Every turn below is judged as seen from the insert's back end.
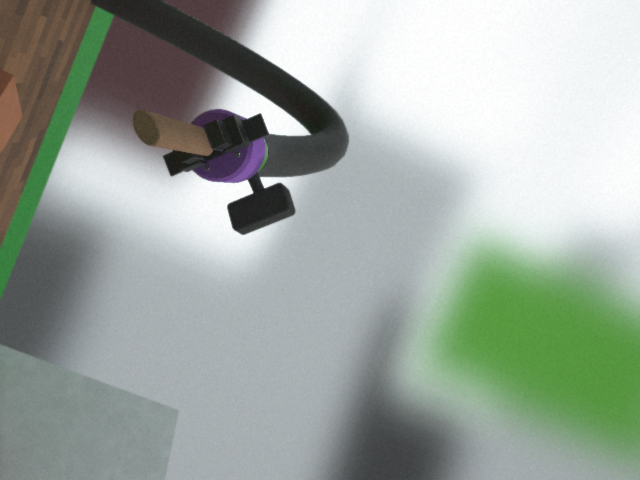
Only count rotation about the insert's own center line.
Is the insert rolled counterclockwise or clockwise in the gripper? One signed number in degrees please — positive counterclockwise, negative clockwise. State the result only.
-8
